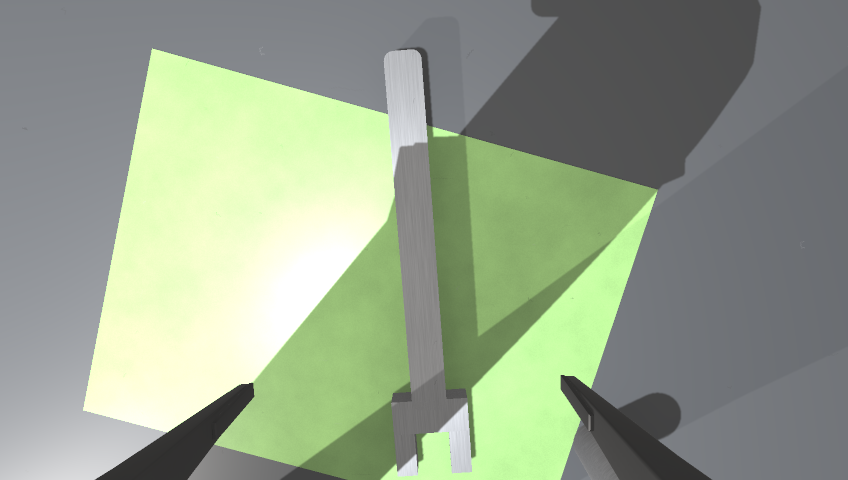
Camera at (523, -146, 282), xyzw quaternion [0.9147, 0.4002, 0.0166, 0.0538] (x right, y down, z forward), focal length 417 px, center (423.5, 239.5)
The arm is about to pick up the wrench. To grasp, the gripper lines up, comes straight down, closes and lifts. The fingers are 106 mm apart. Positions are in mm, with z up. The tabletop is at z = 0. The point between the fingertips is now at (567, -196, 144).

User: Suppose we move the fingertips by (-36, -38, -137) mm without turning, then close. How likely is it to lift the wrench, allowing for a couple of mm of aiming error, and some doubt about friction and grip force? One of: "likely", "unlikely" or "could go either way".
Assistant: unlikely
